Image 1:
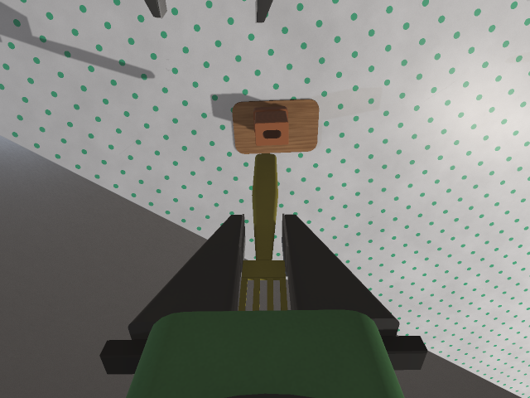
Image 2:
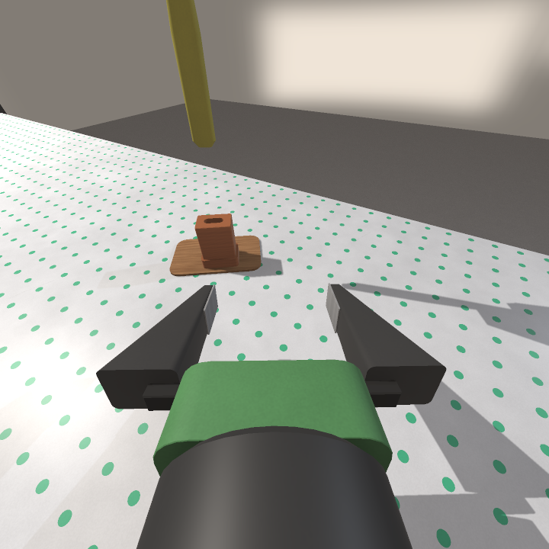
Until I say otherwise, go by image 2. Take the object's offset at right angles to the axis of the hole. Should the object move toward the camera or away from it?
away
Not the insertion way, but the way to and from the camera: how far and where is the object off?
7.9 mm too close to the camera
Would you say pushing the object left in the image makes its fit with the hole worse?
No
